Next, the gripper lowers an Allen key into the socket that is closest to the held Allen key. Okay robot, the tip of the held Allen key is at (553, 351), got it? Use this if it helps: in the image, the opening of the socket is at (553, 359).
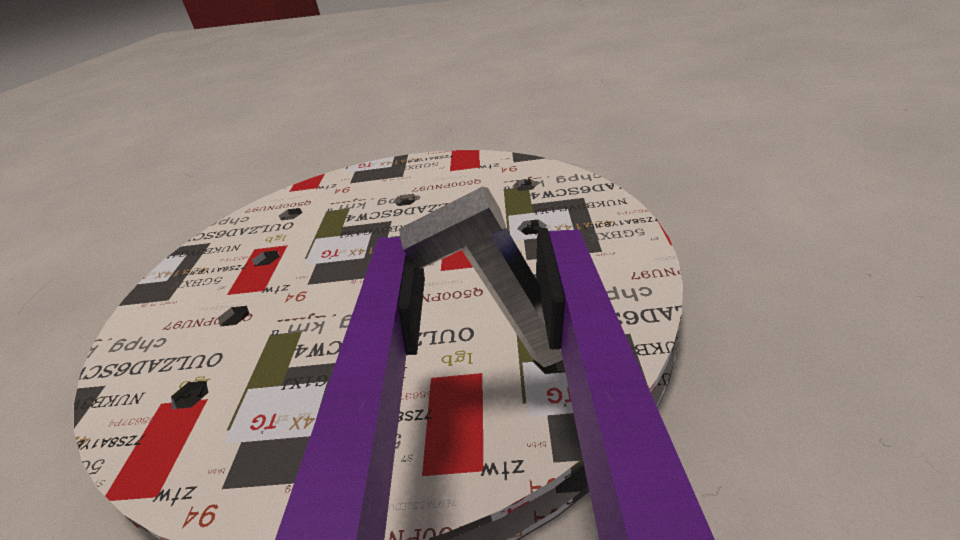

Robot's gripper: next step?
Swing the Allen key's top 21 degrees right, pivoting on its leading end. Shift the Allen key 10.2 mm to the far side. Then push it straight in.
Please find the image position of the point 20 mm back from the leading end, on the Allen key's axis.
(511, 284)
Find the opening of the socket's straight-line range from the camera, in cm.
13.2 cm
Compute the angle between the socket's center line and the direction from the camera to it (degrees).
43 degrees
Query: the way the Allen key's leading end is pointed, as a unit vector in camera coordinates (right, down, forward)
[0.48, 0.74, 0.48]
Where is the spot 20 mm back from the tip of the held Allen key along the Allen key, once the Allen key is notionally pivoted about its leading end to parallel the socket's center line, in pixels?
(548, 278)
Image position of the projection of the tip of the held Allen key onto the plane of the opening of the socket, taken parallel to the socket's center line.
(556, 392)
